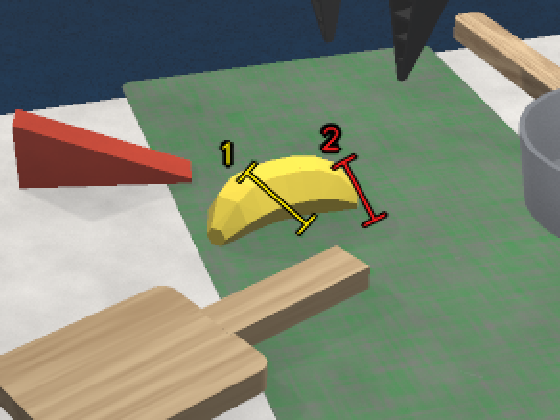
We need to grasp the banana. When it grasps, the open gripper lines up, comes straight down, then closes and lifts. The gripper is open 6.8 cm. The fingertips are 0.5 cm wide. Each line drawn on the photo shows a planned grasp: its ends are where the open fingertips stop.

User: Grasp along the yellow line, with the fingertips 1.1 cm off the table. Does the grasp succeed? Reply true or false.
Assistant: true
